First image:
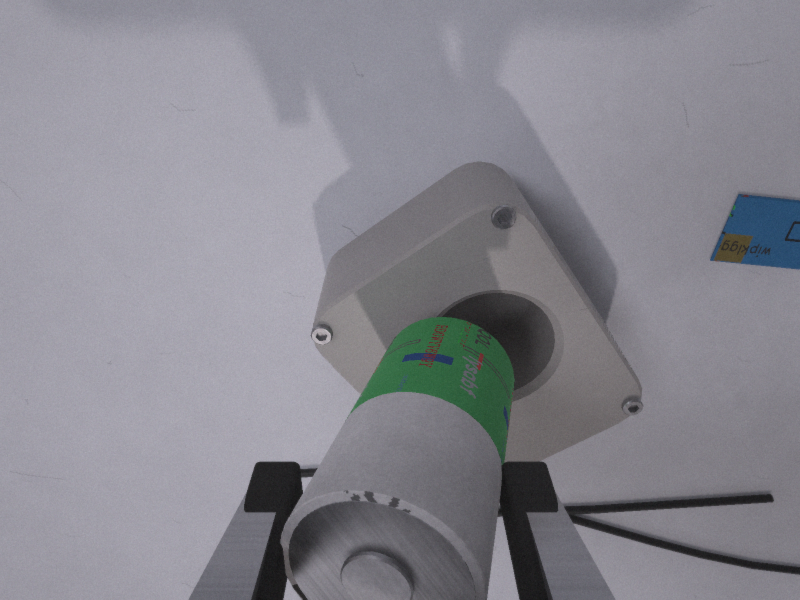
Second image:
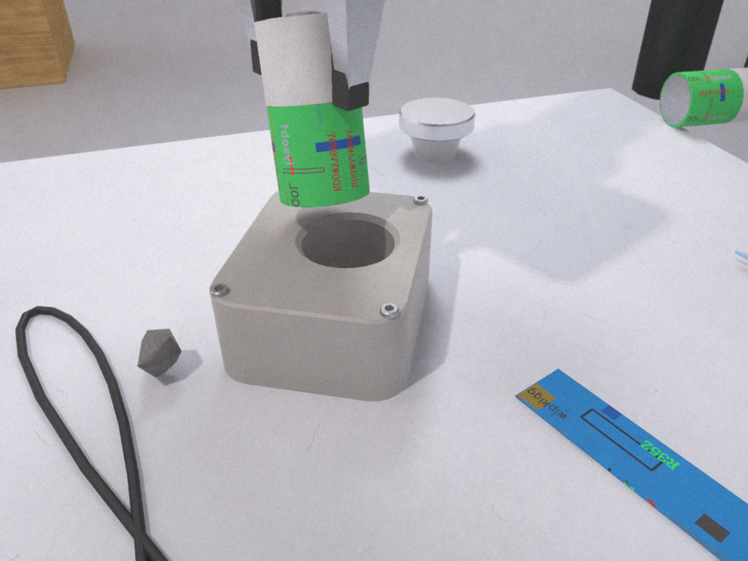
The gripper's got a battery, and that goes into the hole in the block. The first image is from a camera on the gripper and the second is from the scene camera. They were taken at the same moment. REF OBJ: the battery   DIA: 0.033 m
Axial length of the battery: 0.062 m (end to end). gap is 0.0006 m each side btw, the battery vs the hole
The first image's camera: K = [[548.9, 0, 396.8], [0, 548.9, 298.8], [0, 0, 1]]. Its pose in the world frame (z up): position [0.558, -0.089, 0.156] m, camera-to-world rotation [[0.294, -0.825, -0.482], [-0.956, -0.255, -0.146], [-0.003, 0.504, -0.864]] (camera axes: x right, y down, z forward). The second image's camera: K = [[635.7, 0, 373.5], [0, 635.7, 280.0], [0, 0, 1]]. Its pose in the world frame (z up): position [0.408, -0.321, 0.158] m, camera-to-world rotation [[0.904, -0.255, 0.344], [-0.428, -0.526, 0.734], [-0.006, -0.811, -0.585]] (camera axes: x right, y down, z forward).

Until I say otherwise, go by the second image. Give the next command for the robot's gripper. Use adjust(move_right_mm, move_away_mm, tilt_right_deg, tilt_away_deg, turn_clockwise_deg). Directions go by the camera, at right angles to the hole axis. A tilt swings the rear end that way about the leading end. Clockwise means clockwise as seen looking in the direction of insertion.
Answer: adjust(7.6, -10.8, 4, -16, 0)
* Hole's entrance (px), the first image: [492, 351]
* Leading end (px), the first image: [447, 376]
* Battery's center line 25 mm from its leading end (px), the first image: [426, 436]
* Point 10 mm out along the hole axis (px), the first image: [498, 374]
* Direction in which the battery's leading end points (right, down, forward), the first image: [0.26, -0.38, 0.89]
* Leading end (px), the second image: [325, 196]
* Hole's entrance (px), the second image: [347, 238]
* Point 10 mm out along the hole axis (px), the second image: [347, 214]
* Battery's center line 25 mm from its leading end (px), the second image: [316, 127]
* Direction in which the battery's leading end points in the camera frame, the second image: [0.09, 0.93, 0.35]
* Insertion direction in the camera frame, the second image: [0.01, 0.81, 0.58]
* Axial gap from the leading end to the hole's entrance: 11.7 mm
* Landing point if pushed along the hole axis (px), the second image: [326, 224]
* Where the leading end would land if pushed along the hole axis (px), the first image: [444, 348]
